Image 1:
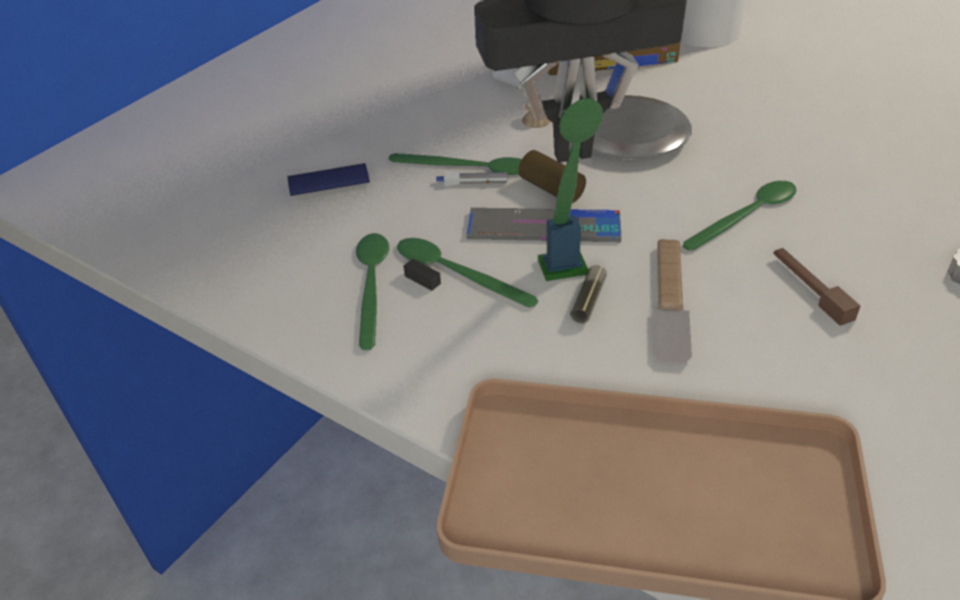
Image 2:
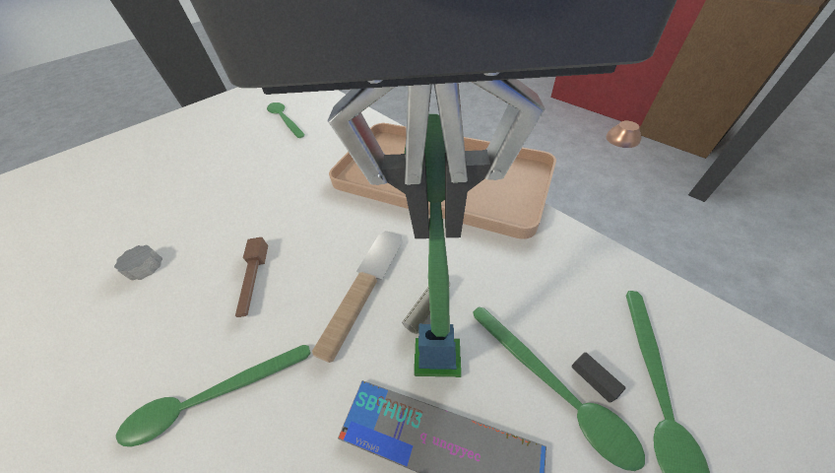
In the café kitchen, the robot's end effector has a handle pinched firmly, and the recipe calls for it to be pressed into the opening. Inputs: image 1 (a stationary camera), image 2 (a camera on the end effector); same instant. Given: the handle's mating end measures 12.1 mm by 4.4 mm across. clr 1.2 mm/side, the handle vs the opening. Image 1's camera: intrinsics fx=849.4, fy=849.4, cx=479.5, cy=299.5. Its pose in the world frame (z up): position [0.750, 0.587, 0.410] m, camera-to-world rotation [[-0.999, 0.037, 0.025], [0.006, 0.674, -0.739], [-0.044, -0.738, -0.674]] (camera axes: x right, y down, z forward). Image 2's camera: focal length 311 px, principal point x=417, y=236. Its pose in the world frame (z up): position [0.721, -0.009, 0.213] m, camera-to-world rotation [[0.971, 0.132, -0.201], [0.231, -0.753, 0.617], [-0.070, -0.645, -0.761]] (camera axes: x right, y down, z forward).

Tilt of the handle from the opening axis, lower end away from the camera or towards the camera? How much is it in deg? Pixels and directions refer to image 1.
18° away
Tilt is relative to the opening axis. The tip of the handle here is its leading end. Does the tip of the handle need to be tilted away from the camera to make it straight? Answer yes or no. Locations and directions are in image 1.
no
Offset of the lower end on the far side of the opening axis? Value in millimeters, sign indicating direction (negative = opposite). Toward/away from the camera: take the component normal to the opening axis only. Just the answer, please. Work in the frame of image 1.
-0.5
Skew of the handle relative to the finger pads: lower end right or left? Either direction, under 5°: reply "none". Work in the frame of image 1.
none
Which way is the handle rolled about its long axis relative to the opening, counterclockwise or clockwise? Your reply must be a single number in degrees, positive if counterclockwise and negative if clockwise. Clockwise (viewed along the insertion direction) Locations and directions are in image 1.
-3
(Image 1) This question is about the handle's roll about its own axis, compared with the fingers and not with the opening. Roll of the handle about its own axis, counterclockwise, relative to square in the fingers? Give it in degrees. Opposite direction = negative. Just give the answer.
-5
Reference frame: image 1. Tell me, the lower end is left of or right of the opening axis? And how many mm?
2.9 mm left
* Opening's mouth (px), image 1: x=563, y=223
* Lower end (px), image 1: x=560, y=222
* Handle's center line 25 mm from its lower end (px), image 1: x=564, y=203
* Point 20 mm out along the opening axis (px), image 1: x=564, y=201
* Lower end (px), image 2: x=440, y=335
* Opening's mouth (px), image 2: x=436, y=334
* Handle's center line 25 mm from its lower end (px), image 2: x=439, y=306
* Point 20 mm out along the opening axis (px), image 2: x=435, y=321
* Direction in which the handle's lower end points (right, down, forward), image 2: [0.07, 0.86, 0.51]
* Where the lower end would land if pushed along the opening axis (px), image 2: x=440, y=335
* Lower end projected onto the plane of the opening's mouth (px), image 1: x=560, y=223
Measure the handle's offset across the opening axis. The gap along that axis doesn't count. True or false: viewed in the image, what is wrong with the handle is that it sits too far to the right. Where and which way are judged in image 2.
True
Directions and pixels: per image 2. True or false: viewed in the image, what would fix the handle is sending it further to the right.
False
